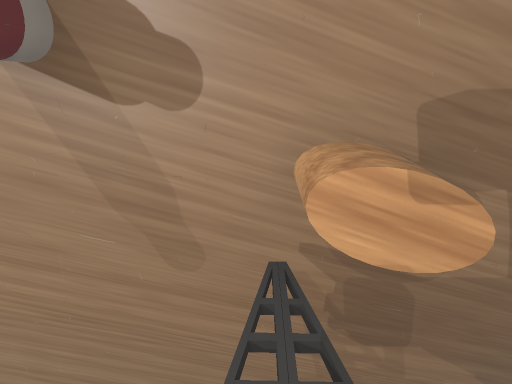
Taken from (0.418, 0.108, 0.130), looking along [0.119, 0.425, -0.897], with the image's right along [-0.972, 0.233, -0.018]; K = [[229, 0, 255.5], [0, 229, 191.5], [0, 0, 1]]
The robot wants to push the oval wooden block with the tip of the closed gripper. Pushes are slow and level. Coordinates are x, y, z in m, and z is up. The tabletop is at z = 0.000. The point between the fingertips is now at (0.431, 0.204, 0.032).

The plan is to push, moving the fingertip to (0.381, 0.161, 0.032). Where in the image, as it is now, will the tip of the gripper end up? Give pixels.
(365, 181)

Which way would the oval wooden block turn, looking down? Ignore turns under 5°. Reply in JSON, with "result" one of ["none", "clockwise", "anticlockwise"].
{"result": "clockwise"}

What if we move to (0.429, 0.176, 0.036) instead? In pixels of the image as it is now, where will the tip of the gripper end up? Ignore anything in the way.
(271, 230)
